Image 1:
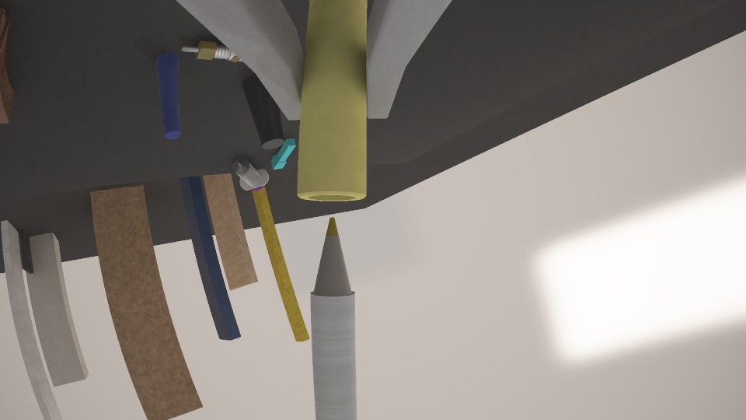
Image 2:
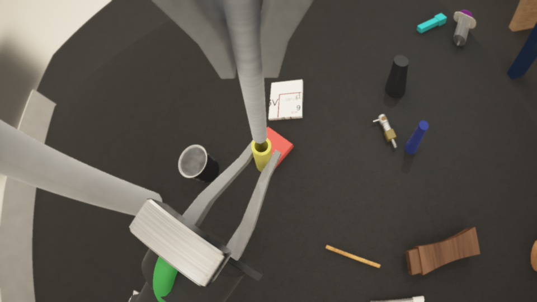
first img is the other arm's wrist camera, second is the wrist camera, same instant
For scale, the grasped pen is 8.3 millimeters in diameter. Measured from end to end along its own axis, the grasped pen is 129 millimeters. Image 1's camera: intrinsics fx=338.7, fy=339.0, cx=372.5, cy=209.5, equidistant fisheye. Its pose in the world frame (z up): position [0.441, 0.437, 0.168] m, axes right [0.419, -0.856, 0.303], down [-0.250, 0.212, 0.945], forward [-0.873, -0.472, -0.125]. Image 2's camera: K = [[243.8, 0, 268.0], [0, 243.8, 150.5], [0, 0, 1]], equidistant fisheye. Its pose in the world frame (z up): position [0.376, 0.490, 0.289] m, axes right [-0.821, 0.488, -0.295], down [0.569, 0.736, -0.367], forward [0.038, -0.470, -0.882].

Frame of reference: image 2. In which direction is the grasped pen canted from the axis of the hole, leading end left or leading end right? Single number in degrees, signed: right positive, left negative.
0
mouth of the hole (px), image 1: (331, 197)
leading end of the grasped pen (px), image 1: (332, 217)
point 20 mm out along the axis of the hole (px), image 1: (332, 305)
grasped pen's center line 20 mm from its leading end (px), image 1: (333, 324)
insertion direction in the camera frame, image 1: [0.00, -1.00, 0.08]
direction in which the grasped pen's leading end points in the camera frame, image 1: [0.00, -1.00, 0.08]
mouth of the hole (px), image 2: (261, 145)
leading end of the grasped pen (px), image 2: (260, 143)
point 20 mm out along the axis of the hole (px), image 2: (259, 135)
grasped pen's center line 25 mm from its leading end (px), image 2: (258, 129)
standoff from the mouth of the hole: 3.6 mm
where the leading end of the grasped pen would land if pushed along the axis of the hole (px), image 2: (261, 145)
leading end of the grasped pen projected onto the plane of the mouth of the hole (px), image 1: (332, 197)
